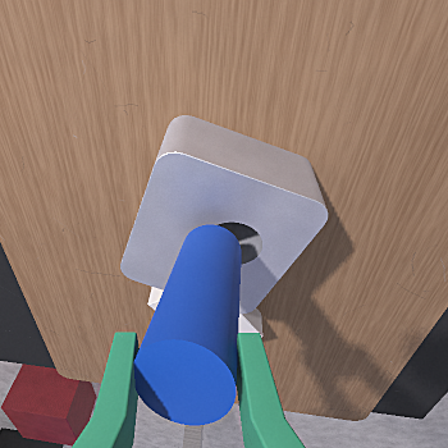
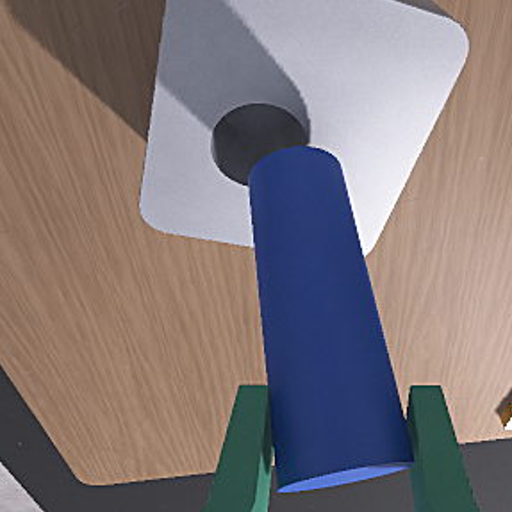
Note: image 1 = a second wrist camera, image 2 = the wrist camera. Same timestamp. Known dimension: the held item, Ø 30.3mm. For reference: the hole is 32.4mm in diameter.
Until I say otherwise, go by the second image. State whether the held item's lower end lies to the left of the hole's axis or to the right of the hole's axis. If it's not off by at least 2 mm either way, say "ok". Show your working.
Tip at [295, 178], hole at [259, 147]
Gap along the axis ≈ 11.9 mm
Pushed straight in, it lands at [293, 158]
Its miss has a component of 33.0 px right
Scale that way ≈ 2.98 px/mm
Offset = 33.0 / 2.98 = 11.1 mm
Answer: right
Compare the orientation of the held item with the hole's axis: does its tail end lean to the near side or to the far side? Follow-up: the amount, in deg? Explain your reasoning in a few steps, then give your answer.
Tip at [295, 178]
50 mm back along its center line: [321, 330]
If it were straight, that would be at [308, 296]
The difference has a component of 43.0 px to the far side
At about 2.72 px/mm, that's 43.0 / 2.72 = 15.8 mm
Its tail end leans asin(15.8 / 50) = 18° that way, so its tip points to the near side
Answer: 18 degrees to the far side
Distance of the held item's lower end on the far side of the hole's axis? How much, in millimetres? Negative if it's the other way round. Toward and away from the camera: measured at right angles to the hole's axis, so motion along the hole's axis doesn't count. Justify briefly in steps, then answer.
The second image: tip at [295, 178], hole at [259, 147]
The first image: tip at [211, 251], hole at [232, 244]
Let g be the gap along the axis, d the offset away from the second image's camera, and s the offset to the right in the second image
s ≈ 11.1 mm
In the second image it looks 9.5 mm out along the axis: 0.5 g + 0.86 d - 0.06 s = 9.5
In the first image it looks 4.0 mm out along the axis: 0.7 g - 0.71 d - 0.07 s = 4.0
Solving: g = 11.8 mm, d = 4.9 mm
Answer: 4.9
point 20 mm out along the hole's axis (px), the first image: [232, 273]
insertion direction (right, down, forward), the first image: [0.15, -0.57, 0.81]
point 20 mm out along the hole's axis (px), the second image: [259, 181]
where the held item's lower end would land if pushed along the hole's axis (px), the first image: [212, 236]
